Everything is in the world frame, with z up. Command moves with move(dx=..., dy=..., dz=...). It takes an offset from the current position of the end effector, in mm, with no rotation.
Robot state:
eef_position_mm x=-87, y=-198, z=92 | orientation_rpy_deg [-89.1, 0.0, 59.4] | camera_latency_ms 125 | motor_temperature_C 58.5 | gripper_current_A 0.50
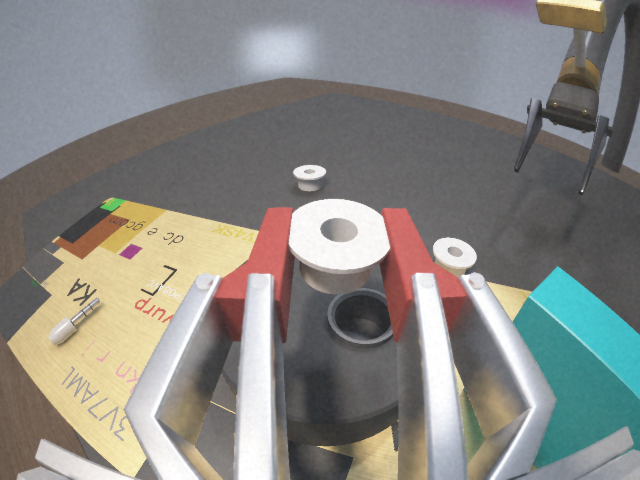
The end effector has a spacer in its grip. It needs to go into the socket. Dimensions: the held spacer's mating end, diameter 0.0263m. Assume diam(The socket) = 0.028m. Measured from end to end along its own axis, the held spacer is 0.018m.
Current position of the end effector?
x=-87, y=-198, z=92
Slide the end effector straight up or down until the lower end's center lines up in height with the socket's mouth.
move(dx=0, dy=0, dz=-40)
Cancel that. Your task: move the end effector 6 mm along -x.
move(dx=-6, dy=0, dz=0)
